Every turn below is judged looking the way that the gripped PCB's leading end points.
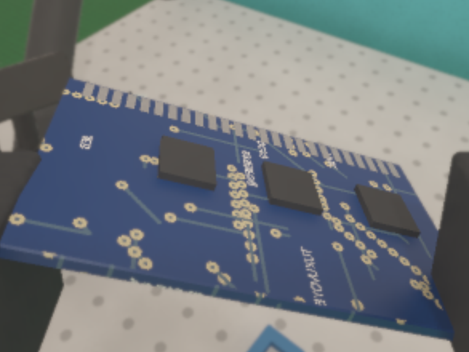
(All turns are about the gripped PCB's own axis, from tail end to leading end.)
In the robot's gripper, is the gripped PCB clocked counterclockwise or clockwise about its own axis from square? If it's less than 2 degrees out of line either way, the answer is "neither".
Clockwise
